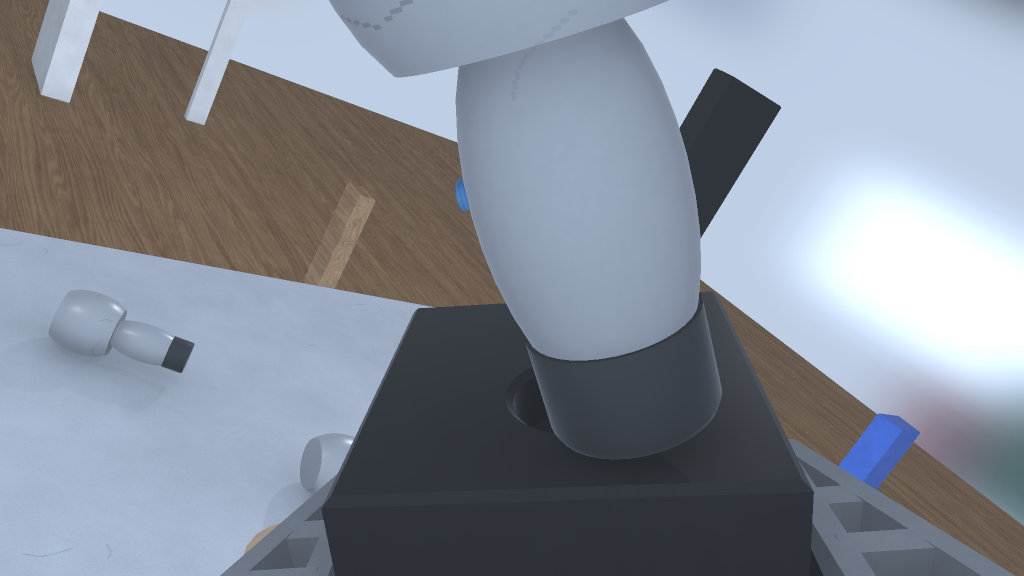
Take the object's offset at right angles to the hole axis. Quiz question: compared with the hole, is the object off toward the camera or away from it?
Toward it
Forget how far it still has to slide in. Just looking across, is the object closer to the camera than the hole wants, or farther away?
closer
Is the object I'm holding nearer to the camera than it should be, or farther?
It's nearer than it should be.
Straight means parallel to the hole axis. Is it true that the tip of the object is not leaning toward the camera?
Yes
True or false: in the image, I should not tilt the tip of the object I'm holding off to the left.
False
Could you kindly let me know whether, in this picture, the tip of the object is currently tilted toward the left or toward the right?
The tip is tilted toward the right.
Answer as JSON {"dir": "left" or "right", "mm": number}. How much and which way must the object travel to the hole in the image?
{"dir": "left", "mm": 4.2}
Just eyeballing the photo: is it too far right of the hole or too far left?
It's too far right.
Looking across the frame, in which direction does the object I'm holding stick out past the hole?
To the right.
